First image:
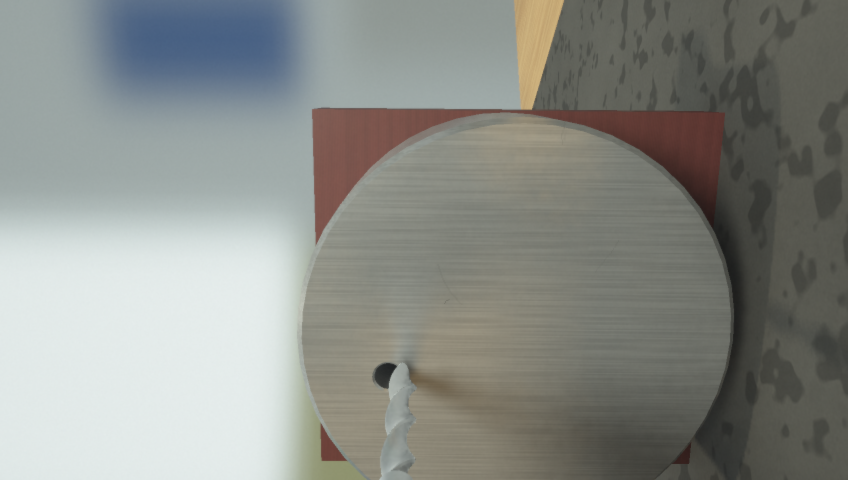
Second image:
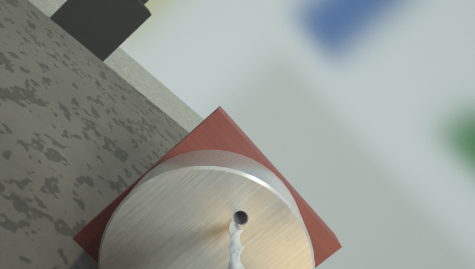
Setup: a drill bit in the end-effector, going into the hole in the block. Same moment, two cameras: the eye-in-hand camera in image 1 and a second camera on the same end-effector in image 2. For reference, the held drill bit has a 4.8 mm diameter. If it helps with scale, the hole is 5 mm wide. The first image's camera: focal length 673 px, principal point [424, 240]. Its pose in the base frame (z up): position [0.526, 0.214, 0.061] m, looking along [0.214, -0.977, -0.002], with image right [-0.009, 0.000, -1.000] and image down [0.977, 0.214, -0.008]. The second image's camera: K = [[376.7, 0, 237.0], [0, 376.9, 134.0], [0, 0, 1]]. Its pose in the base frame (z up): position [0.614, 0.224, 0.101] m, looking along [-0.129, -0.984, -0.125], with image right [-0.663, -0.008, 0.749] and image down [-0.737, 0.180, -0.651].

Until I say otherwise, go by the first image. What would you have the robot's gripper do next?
Move the drill bit 2.7 mm left and 1.1 mm away from the camera. Then slide it straight in.
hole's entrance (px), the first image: [388, 376]
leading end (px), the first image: [403, 375]
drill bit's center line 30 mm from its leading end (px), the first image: [397, 462]
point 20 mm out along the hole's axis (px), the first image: [381, 432]
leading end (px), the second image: [235, 226]
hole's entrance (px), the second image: [240, 218]
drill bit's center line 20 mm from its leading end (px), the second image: [236, 257]
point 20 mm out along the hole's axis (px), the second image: [240, 245]
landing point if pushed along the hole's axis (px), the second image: [236, 225]
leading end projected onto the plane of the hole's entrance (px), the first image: [403, 372]
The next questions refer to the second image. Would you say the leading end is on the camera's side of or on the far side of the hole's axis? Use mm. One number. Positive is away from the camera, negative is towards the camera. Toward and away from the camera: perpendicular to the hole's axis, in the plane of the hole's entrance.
2.5
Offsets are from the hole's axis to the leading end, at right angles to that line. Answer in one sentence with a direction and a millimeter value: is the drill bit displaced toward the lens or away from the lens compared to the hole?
It is displaced 2.5 mm away from the lens.
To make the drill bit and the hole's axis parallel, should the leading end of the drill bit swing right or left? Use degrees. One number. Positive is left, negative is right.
-1
